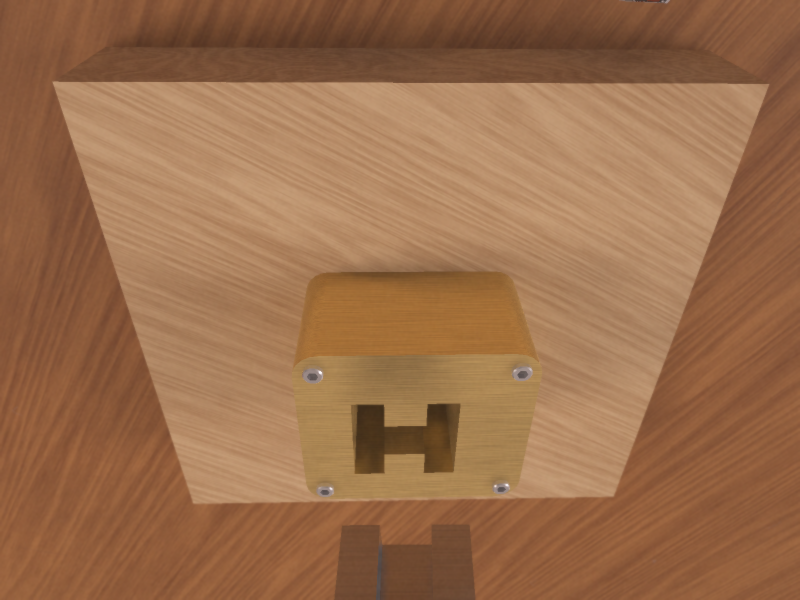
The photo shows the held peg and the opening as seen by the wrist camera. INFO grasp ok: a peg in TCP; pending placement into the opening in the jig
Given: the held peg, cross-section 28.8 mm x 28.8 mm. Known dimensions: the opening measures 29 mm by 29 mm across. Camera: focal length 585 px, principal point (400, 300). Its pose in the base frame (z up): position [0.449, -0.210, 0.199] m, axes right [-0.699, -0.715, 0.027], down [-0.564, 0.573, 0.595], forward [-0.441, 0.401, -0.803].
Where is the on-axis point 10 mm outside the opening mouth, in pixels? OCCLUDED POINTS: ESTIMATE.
(406, 470)
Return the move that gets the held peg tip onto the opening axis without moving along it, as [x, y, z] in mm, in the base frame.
[3.6, -3.9, 0.0]
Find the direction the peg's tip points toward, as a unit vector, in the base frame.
[-0.01, -0.06, -1.00]
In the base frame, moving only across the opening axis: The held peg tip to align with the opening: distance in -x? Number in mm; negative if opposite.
-3.6
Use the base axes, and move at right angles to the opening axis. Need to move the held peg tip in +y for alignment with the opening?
no
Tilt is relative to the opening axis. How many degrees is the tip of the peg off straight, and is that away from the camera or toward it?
2°, toward the camera
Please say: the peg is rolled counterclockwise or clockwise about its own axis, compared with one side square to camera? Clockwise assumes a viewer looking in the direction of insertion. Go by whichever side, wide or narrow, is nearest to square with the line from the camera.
counterclockwise
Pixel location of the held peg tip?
(408, 557)
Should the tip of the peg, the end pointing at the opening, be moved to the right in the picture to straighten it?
No
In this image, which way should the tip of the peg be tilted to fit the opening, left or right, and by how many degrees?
Left, 3 degrees
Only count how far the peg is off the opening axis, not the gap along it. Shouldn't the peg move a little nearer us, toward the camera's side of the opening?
Yes
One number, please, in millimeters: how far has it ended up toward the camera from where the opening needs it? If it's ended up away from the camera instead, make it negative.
-5.3 mm
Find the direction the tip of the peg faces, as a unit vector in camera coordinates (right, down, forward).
[0.02, -0.62, 0.78]
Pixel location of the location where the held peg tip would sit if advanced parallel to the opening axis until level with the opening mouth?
(403, 452)
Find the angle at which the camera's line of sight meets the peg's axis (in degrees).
62 degrees
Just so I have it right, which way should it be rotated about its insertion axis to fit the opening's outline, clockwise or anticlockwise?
Clockwise
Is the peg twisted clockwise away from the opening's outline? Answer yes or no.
No
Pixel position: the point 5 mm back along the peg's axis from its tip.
(407, 577)
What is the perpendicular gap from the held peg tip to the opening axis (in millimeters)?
5.3 mm
